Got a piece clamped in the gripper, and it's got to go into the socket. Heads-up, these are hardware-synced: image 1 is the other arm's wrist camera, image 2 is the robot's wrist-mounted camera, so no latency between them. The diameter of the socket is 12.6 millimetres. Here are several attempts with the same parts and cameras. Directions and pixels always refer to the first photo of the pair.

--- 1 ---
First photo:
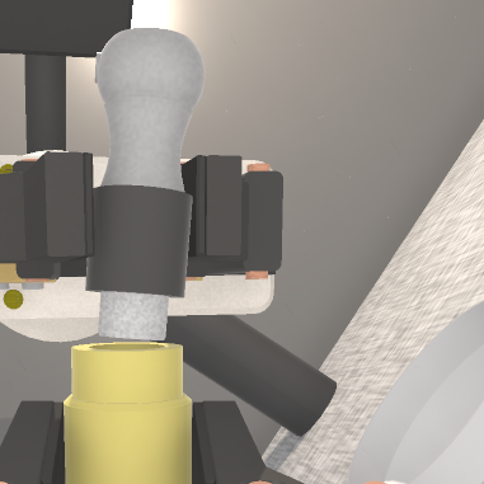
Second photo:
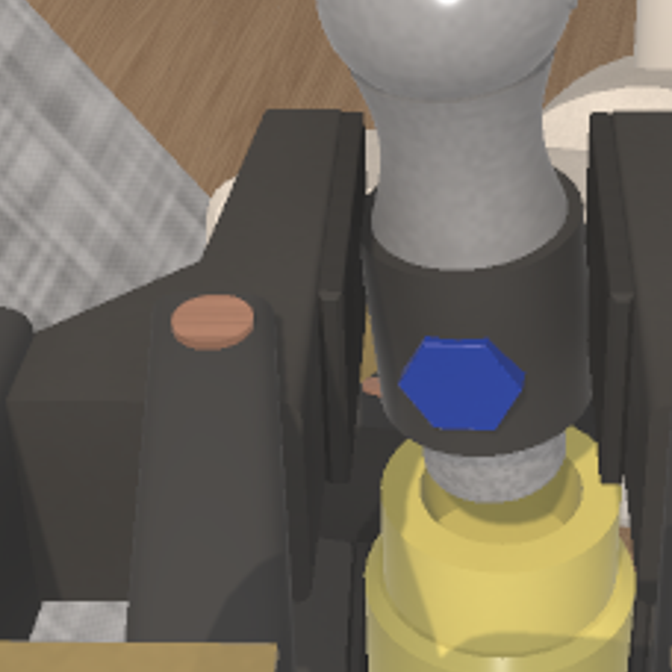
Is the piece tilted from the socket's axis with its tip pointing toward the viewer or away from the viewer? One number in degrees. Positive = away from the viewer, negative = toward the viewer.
-2

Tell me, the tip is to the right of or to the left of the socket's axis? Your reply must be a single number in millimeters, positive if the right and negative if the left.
0.8
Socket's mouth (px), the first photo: (126, 346)
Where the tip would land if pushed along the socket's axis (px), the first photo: (131, 347)
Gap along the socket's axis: 1.5 mm

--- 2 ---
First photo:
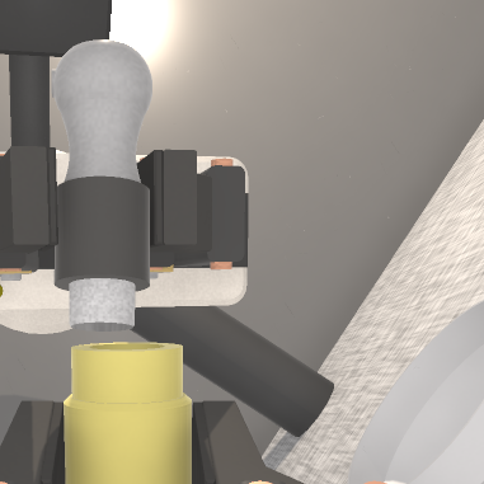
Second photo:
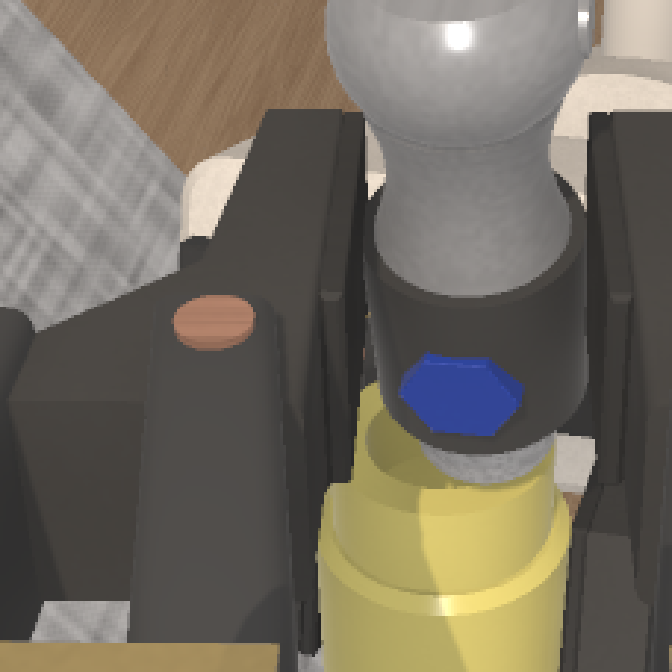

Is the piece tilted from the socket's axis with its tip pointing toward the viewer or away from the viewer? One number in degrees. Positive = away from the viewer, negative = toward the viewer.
-11

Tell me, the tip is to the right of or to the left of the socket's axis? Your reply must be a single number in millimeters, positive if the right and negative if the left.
-4.1
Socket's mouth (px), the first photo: (126, 346)
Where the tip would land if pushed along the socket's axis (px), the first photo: (102, 345)
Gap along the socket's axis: 3.1 mm

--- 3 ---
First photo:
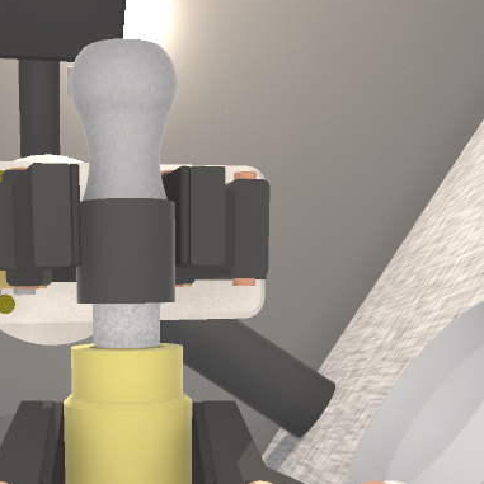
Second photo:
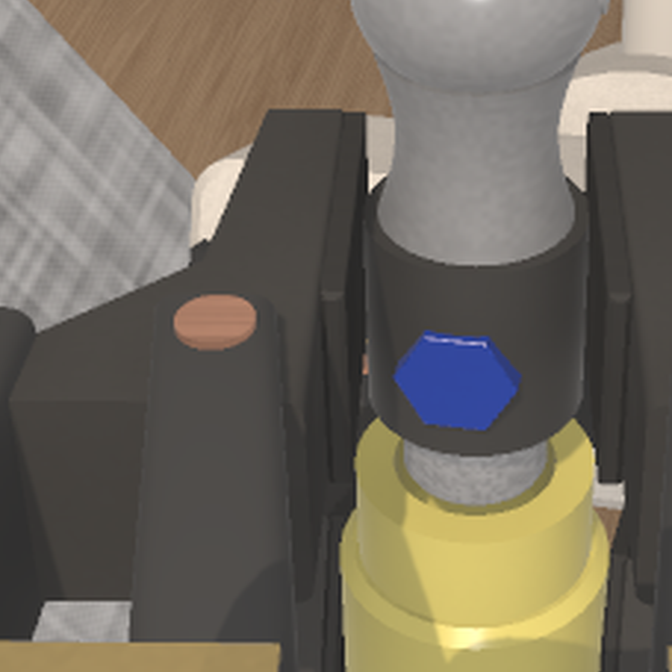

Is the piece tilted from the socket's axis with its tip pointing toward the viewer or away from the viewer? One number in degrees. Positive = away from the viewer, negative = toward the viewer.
0

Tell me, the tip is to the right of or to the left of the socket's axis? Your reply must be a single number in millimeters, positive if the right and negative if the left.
0.0
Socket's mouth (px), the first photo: (126, 346)
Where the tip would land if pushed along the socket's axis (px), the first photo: (126, 346)
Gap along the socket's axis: 0.2 mm
